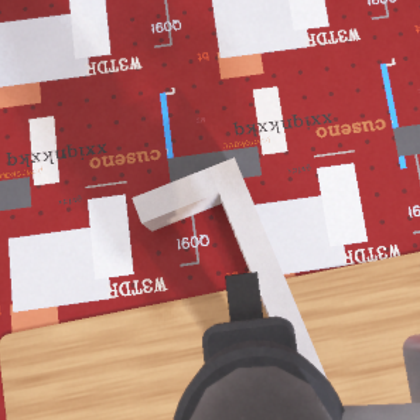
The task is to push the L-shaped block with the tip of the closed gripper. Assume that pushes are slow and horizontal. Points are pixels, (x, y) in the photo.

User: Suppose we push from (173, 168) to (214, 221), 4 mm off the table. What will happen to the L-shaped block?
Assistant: It slides along with almost no turn.

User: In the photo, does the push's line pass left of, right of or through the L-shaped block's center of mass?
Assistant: Through it
